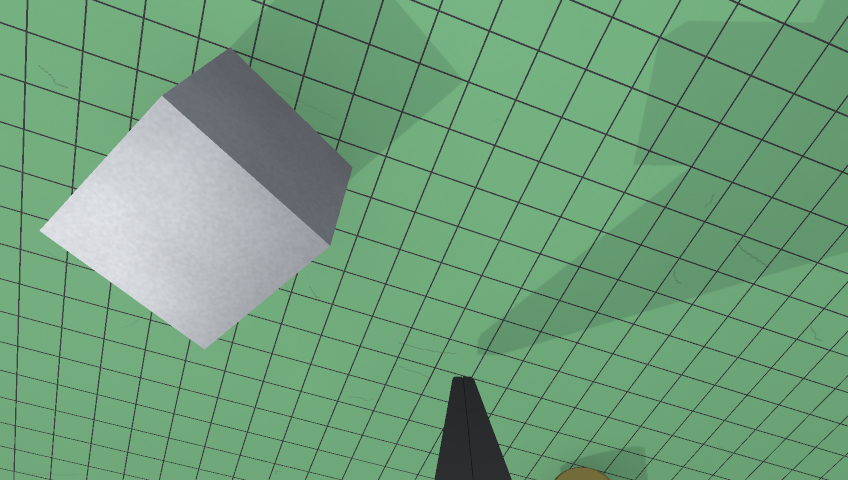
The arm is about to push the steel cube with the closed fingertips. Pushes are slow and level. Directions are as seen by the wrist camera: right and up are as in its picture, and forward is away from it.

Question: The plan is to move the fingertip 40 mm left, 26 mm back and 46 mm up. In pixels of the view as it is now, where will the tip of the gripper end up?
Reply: (268, 181)

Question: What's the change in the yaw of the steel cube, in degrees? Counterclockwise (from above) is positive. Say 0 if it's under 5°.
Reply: 21
